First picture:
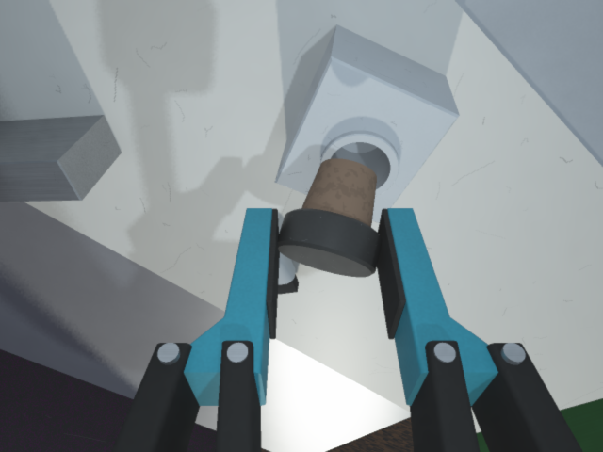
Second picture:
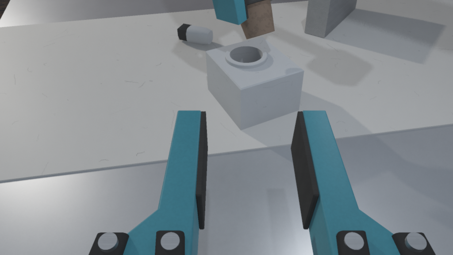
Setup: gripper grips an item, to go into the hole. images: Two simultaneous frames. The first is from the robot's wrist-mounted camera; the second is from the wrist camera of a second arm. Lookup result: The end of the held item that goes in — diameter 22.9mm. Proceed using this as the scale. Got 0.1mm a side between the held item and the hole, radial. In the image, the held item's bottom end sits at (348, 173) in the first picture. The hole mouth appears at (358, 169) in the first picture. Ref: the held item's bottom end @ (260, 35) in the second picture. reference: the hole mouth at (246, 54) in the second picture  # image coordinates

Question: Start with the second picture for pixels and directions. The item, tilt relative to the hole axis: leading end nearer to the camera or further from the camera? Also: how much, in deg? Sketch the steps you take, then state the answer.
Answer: If it were straight, the item would be seen about 63° from end-on
It's seen about 91° from end-on
Its rear end leans 91 - 63 = 28° further from the camera, so its leading end points nearer to the camera
=> 28 deg nearer

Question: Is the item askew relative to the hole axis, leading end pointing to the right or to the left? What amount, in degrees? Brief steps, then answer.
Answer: Leading end at (260, 35)
20 mm back along its center line: (252, 4)
If it were straight, that would be at (261, 5)
The difference has a component of 9.1 px to the left
At about 1.57 px/mm, that's 9.1 / 1.57 = 5.8 mm
Its rear end leans asin(5.8 / 20) = 17° that way, so its leading end points to the right
=> 17 deg right

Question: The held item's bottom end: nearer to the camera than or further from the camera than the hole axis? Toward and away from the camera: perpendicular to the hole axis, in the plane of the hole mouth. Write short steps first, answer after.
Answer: The second picture: leading end at (260, 35), hole at (246, 54)
The first picture: leading end at (348, 173), hole at (358, 169)
Let g be the gap along the axis, d the offset away from the second picture's camera, and s the offset to the right in the second picture
s ≈ 9.4 mm
In the second picture it looks 12.4 mm out along the axis: 0.87 g + 0.49 d - 0.01 s = 12.4
In the first picture it looks -3.5 mm across the axis (right is positive): -0.82 d - 0.57 s = -3.5
Solving: g = 15.6 mm, d = -2.3 mm
=> nearer

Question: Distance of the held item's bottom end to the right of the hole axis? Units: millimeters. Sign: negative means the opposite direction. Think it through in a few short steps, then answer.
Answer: Leading end at (260, 35), hole at (246, 54)
Gap along the axis ≈ 15.7 mm
Pushed straight in, it lands at (259, 56)
Its miss has a component of 13.6 px to the right
Scale that way ≈ 1.44 px/mm
Offset = 13.6 / 1.44 = 9.4 mm
=> 9.4
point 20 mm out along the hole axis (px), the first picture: (357, 202)
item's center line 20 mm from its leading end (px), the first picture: (333, 228)
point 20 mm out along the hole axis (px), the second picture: (246, 27)
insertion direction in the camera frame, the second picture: [0.02, 0.76, 0.65]
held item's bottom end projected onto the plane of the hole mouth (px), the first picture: (349, 148)
